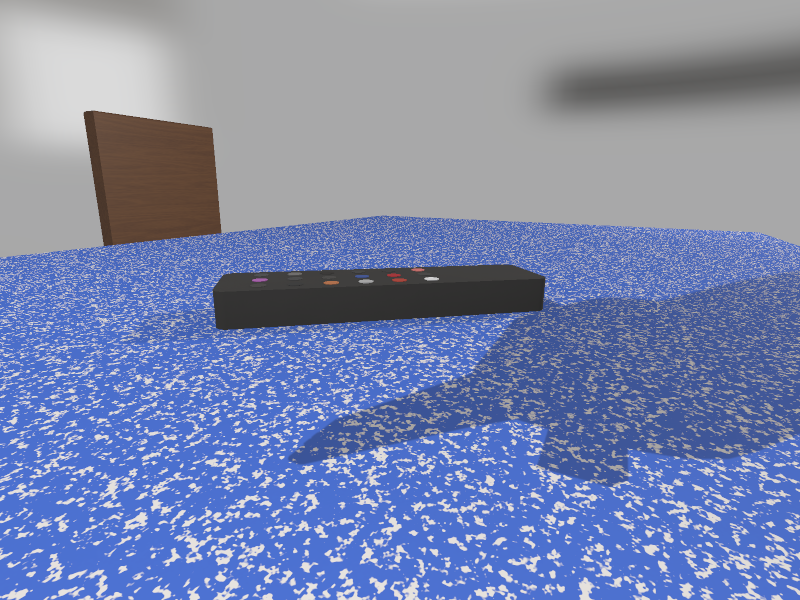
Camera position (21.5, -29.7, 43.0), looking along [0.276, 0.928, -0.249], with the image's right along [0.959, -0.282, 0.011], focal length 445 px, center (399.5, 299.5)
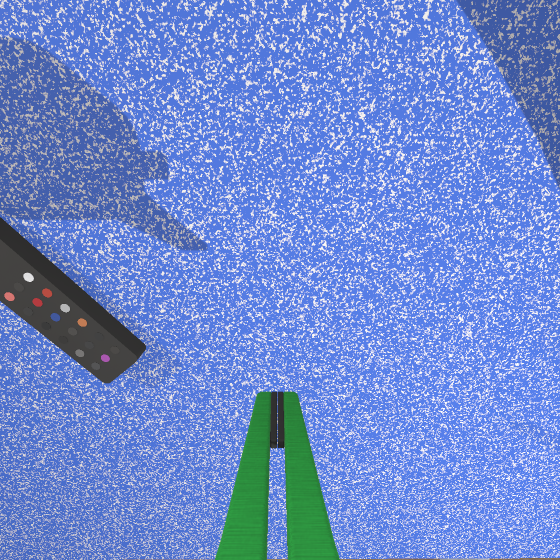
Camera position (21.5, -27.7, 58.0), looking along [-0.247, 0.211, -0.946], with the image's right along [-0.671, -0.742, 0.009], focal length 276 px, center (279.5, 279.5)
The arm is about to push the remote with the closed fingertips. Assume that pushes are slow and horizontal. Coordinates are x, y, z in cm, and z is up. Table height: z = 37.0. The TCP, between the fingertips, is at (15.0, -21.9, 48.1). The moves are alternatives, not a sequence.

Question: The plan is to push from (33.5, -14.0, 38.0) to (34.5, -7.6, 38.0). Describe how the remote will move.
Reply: It slides, and turns counterclockwise by about 20° (seen from above).

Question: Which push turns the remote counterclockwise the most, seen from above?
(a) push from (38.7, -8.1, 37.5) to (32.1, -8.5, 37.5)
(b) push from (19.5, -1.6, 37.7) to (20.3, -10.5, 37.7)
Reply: (b)

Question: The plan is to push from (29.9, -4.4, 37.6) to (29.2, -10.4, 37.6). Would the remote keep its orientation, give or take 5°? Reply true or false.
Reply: false
